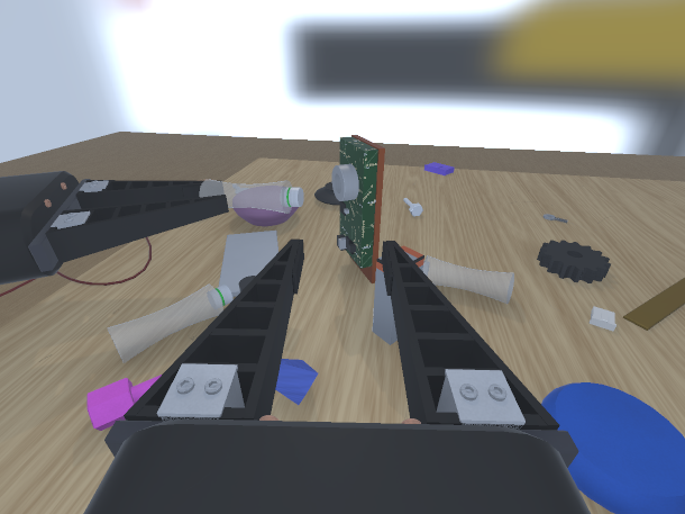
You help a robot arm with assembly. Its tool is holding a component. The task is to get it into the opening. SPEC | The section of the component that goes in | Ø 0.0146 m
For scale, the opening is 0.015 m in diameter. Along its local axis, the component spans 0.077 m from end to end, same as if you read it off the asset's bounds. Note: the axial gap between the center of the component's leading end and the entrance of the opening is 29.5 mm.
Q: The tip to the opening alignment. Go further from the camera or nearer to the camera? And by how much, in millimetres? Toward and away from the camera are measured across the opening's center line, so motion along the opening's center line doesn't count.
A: Hard to tell from this view: probably between 6.0 mm nearer and 5.0 mm further. A closer look or another angle would help.
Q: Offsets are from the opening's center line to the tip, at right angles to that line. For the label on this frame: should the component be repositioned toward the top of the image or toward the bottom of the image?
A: Top
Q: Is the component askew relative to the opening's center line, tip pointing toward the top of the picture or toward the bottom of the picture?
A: Down
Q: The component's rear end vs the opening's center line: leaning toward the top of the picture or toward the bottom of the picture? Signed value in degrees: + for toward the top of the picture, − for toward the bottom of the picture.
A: 9
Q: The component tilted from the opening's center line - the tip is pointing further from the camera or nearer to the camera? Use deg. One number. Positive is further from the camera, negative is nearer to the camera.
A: -34
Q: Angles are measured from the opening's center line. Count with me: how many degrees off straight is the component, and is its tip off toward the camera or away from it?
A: 34 degrees, toward the camera.
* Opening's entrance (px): [337, 183]
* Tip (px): [300, 197]
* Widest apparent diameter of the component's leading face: 19 px
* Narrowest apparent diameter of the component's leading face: 6 px
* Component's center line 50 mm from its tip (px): [240, 195]
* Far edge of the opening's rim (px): [334, 184]
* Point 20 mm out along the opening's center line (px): [312, 187]
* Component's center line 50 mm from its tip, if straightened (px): [231, 207]
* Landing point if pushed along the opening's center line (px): [337, 192]
